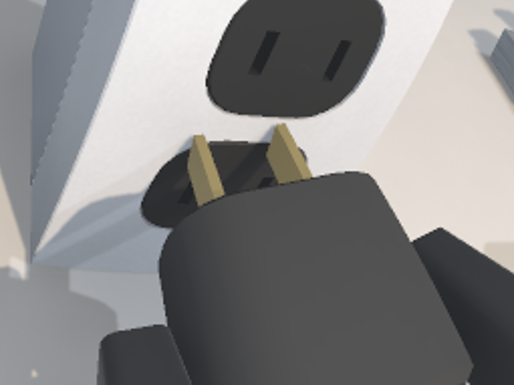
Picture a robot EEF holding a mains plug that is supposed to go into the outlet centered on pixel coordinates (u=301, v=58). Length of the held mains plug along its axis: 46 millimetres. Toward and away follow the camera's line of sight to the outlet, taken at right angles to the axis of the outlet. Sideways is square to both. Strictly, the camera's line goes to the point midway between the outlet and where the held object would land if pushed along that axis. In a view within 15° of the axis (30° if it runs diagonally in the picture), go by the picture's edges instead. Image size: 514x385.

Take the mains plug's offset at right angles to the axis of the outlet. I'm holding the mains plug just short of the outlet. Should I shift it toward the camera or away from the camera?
I should shift it toward the camera.
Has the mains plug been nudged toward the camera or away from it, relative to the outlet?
Away from it
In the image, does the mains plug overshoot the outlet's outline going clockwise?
No.
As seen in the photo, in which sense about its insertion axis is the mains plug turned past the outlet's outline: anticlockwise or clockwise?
anticlockwise
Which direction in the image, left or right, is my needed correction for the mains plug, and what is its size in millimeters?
Right, 14 mm
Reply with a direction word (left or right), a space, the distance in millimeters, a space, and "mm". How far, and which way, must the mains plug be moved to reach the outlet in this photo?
right 14 mm
